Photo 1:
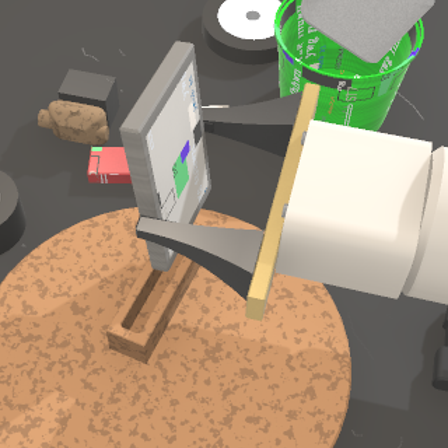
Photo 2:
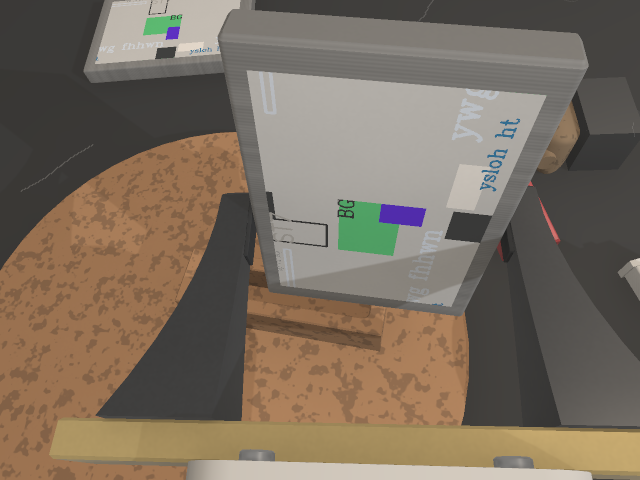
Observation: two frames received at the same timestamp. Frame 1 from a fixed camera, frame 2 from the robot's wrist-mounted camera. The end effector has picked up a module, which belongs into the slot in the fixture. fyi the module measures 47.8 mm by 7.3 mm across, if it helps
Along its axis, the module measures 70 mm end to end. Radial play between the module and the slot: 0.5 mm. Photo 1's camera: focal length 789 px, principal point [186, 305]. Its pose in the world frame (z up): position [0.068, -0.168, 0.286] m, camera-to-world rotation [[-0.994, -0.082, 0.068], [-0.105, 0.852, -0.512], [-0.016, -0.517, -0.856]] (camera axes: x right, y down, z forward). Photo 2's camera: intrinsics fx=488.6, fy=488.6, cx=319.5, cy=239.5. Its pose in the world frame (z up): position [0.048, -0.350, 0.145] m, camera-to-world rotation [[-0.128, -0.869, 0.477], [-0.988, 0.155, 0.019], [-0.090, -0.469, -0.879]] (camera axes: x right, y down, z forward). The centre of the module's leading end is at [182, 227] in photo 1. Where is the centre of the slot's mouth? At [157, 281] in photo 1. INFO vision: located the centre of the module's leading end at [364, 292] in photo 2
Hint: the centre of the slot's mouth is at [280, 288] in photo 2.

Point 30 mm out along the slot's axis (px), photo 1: [153, 236]
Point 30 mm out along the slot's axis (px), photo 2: [258, 236]

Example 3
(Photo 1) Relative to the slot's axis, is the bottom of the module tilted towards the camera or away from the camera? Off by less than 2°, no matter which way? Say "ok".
Towards
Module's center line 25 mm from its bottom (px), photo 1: [175, 182]

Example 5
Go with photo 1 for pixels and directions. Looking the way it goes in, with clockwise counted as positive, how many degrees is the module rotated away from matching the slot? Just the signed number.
-3

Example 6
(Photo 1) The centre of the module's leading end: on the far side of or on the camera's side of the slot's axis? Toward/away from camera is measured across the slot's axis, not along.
Far side
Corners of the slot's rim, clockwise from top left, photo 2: [201, 262], [372, 288], [367, 318], [192, 289]
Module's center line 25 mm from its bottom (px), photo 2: [372, 234]
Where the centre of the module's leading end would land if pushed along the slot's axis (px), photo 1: [183, 238]

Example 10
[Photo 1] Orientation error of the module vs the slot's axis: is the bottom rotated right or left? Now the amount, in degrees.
5° right

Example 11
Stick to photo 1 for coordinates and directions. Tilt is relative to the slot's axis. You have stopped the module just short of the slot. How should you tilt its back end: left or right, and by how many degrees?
Right, 5°
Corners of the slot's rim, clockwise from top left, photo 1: [174, 232], [193, 239], [139, 333], [119, 325]
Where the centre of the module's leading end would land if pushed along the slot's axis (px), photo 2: [365, 303]

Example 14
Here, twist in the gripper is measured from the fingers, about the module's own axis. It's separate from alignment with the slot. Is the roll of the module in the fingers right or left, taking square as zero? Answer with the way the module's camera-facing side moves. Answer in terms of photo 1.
Left

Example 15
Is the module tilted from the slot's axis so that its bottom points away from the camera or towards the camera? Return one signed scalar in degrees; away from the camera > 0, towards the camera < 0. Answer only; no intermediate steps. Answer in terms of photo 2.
-6

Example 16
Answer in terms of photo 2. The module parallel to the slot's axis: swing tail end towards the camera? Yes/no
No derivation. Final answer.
Yes
